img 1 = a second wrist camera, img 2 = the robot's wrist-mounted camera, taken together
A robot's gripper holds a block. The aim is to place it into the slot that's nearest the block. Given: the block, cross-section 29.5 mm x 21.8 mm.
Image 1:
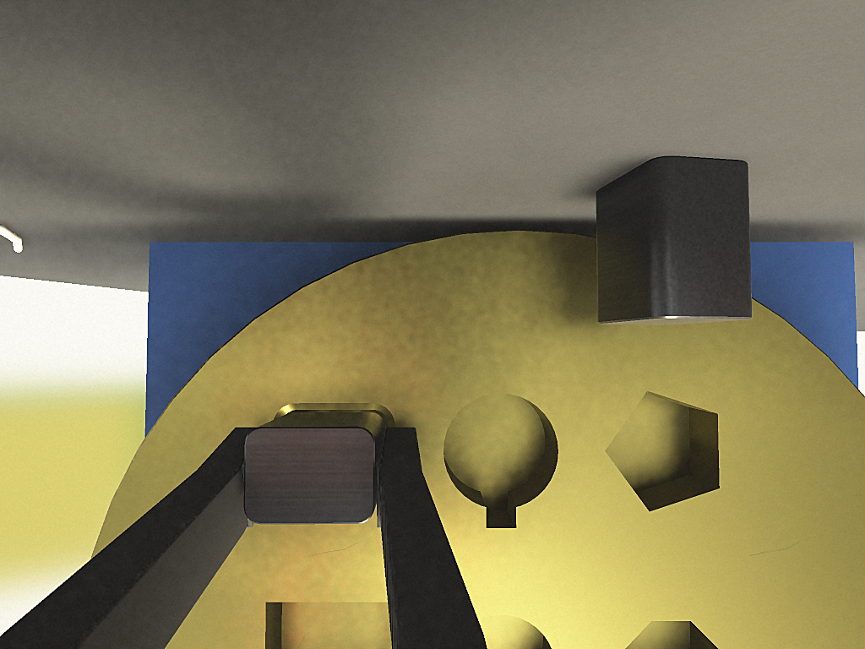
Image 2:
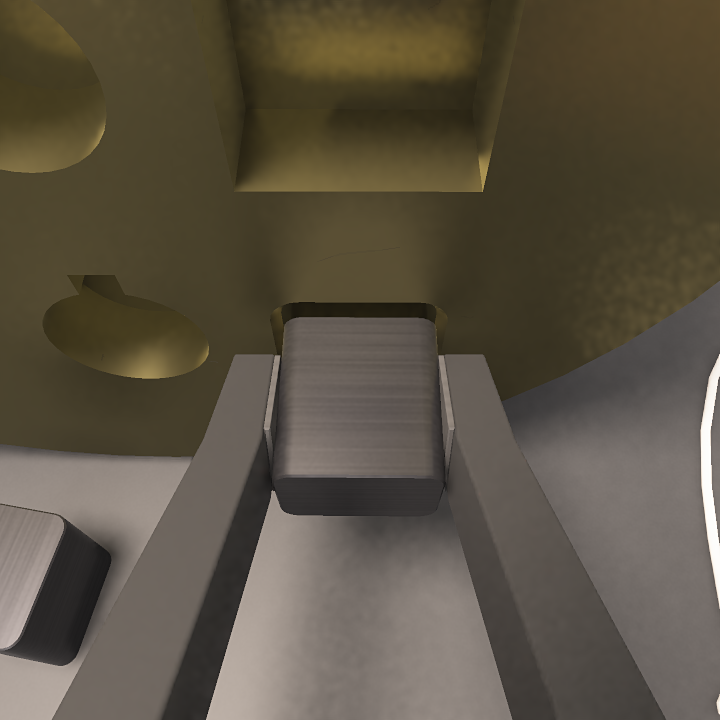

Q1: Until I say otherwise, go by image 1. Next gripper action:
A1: It's lined up and straight, so guide it straight in.
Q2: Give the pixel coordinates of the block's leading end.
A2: [331, 451]
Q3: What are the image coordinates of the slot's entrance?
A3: [333, 451]
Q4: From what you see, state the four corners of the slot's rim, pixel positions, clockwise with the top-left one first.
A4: [279, 410], [388, 410], [387, 492], [278, 492]
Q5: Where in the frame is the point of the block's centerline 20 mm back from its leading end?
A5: [318, 465]
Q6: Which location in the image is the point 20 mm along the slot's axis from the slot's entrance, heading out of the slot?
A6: [320, 465]
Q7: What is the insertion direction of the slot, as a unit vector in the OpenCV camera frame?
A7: [0.00, 0.05, 1.00]
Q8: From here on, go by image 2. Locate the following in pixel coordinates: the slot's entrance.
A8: [358, 340]
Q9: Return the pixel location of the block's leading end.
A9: [360, 346]
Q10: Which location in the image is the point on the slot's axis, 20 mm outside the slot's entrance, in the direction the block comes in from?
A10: [358, 430]
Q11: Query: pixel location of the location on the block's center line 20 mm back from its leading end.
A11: [359, 437]
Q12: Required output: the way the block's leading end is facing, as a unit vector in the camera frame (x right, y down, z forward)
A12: [0.01, -0.86, 0.51]
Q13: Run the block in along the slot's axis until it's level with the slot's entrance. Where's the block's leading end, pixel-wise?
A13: [360, 341]
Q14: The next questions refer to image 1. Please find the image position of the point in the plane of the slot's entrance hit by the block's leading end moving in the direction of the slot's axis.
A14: [332, 450]
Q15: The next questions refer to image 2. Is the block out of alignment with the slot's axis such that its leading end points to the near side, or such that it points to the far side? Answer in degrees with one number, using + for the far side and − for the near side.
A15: 0
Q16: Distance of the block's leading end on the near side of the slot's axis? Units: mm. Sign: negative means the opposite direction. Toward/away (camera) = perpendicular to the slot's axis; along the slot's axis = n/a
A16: 0
